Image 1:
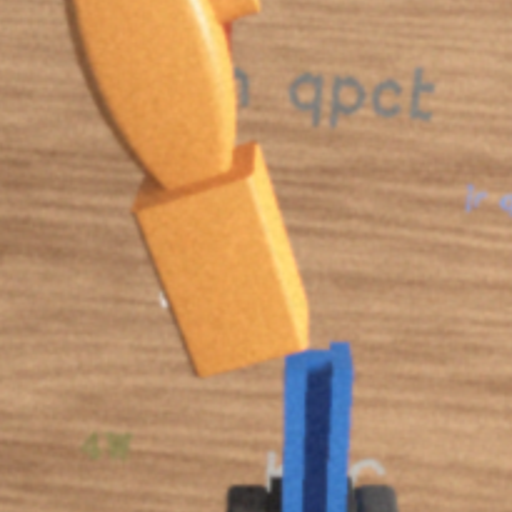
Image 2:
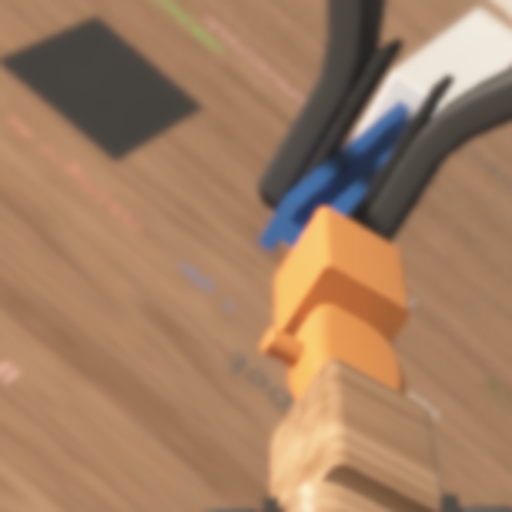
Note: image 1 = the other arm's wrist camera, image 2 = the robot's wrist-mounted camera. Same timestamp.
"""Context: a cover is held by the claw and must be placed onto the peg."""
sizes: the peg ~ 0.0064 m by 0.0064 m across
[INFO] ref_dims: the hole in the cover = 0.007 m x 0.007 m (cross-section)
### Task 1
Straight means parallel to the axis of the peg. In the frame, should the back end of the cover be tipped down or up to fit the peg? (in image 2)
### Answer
up

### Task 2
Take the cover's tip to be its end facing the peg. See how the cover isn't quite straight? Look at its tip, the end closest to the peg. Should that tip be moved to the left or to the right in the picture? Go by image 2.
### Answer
Right

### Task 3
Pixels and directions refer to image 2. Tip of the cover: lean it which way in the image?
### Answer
Right

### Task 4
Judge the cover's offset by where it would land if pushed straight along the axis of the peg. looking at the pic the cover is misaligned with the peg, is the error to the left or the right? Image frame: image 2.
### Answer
to the right

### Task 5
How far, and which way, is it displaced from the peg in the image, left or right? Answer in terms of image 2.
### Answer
6 mm right

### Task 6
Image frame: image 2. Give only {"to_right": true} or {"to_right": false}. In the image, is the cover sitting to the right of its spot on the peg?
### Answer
{"to_right": true}

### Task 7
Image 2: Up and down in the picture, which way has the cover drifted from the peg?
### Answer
Down

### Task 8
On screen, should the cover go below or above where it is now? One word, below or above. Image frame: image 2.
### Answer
above

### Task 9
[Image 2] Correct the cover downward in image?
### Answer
No
